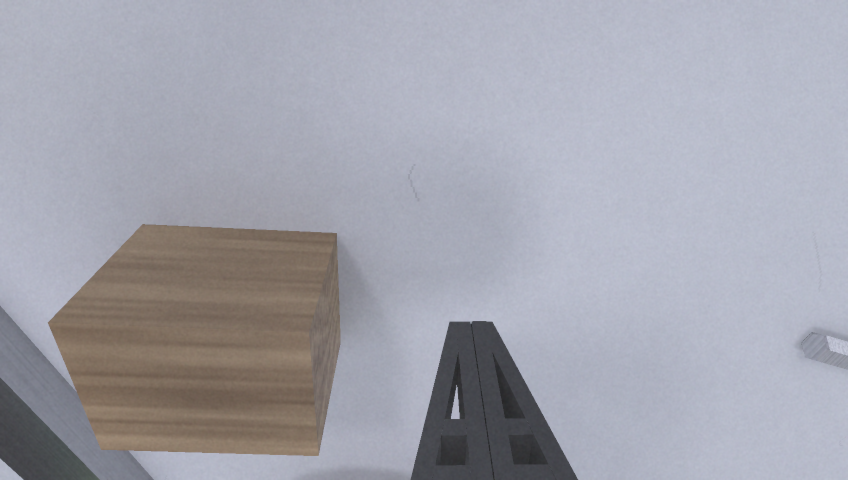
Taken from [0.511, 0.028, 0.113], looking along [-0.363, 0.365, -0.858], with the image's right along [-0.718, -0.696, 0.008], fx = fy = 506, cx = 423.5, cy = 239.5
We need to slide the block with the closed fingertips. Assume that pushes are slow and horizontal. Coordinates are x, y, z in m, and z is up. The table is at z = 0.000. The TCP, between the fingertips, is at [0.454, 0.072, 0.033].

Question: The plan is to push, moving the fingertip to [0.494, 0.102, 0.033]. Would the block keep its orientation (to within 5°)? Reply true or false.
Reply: false

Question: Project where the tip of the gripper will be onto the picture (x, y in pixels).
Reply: [224, 312]

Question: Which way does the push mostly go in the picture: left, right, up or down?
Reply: left

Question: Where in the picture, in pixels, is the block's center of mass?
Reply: [226, 334]

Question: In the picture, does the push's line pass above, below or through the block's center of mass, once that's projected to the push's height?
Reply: Above it

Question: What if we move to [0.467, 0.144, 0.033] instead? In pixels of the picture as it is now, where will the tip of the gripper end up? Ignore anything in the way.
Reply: [223, 467]

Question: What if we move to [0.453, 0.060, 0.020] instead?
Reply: [504, 266]
